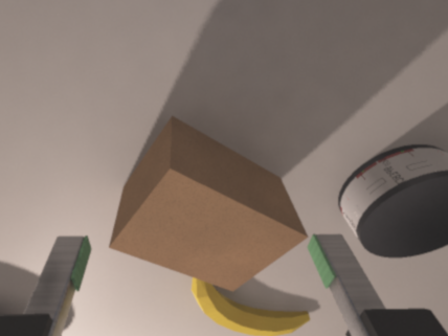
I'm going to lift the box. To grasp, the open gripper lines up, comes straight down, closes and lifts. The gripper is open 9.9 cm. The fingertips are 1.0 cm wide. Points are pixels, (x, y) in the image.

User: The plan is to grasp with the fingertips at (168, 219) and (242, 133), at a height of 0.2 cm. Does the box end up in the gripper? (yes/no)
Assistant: yes
